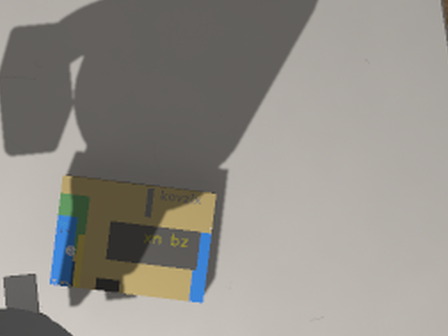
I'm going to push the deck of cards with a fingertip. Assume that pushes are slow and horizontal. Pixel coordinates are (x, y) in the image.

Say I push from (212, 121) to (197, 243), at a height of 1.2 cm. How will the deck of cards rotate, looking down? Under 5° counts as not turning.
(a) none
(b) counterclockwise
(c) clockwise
c
